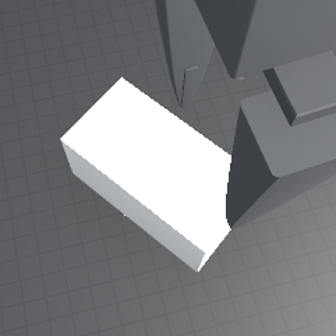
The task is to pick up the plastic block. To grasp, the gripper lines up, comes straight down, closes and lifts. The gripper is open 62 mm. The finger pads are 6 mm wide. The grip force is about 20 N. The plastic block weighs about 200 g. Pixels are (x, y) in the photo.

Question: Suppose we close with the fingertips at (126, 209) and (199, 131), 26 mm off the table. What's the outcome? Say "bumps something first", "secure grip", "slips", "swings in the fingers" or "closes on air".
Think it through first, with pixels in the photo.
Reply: Way in: clear.
The fingers overlap it by 23 mm from their tips.
Width at the pads: 48 mm
Once gripped, the pads press on it head-on.
Weight: about 200 g
Center of mass: (159, 176), 2 mm horizontally from the middle of where it's gripped
The pads can hold that.
Answer: secure grip
